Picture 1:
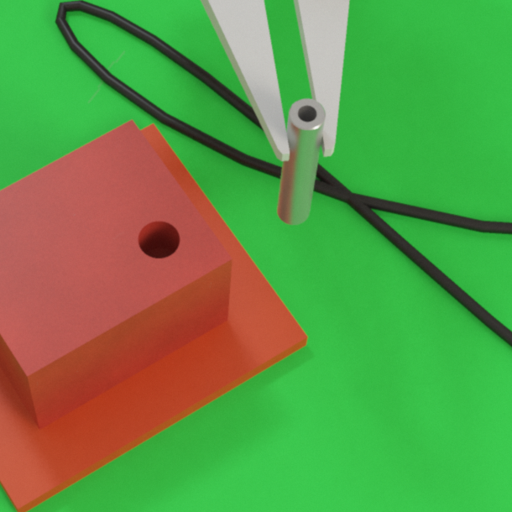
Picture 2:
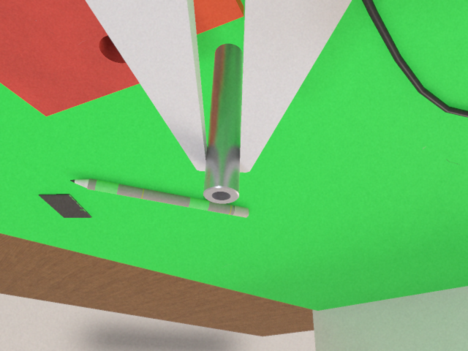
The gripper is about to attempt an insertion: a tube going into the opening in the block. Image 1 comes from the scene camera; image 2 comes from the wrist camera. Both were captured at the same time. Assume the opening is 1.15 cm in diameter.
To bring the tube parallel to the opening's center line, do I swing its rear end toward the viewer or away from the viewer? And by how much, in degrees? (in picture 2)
0 degrees
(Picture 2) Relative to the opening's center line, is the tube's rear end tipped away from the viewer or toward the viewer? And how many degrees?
0 degrees
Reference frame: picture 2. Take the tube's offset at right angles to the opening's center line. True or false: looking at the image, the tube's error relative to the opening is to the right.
True
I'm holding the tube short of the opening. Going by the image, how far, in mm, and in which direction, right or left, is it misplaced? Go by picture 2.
35.4 mm, right
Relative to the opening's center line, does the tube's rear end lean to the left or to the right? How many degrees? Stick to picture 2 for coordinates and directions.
0 degrees
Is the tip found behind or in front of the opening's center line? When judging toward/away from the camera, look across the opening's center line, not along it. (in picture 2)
In front
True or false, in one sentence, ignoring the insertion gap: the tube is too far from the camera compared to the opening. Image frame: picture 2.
False, it is not too far from the camera.
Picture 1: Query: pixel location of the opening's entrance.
(159, 239)
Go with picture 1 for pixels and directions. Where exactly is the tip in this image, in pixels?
(293, 210)
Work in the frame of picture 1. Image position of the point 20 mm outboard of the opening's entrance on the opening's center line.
(158, 205)
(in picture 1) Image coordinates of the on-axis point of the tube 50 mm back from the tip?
(307, 115)
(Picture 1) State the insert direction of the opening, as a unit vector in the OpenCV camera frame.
[0.00, 0.42, 0.91]
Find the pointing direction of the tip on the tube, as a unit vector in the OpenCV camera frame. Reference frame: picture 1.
[0.00, 0.42, 0.91]
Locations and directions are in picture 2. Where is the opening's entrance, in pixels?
(117, 49)
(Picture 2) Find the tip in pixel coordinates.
(228, 55)
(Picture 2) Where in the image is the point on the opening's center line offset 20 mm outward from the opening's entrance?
(104, 94)
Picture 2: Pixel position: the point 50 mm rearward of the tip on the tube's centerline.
(221, 192)
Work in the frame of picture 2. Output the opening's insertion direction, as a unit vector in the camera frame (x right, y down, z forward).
[0.03, -0.86, 0.51]
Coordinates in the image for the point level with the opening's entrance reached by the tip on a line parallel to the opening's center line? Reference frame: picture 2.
(229, 46)
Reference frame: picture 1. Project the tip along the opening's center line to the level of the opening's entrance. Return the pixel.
(292, 217)
